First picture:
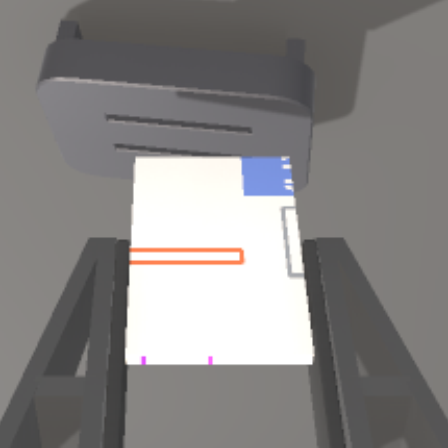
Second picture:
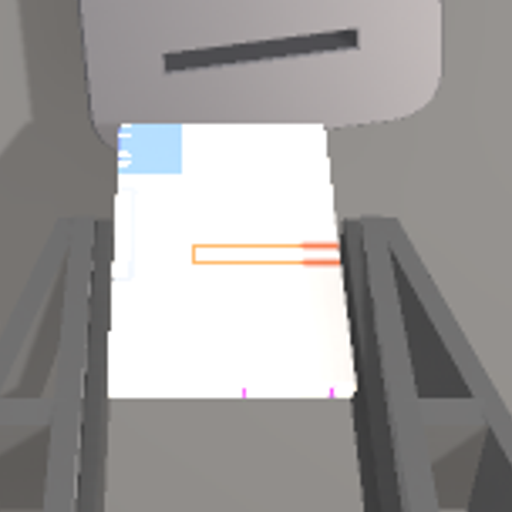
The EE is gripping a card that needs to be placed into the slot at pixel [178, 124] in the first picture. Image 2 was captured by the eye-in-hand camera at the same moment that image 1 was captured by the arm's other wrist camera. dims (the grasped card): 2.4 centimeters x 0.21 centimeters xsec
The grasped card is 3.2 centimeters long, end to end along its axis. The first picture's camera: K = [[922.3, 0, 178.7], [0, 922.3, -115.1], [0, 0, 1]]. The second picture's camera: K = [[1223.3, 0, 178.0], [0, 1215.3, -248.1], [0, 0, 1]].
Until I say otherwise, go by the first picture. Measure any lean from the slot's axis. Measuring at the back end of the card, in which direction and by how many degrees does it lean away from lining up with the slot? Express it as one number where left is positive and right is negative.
-6°

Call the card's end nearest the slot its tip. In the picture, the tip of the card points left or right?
left

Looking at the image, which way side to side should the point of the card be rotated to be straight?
Right

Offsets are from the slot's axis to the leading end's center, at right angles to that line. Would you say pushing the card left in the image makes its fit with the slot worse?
No

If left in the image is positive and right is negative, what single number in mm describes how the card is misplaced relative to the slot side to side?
-6.1 mm

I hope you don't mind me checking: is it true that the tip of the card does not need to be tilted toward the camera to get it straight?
No

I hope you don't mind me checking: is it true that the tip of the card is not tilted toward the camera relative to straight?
Yes

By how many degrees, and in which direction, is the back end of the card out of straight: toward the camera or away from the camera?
18°, toward the camera

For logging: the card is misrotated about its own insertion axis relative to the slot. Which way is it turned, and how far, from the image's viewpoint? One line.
clockwise 3 degrees

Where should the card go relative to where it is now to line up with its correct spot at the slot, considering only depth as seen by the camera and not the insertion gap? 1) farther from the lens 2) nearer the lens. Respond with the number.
1

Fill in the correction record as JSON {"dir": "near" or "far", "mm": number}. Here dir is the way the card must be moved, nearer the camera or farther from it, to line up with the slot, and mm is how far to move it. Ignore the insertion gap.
{"dir": "far", "mm": 5.7}
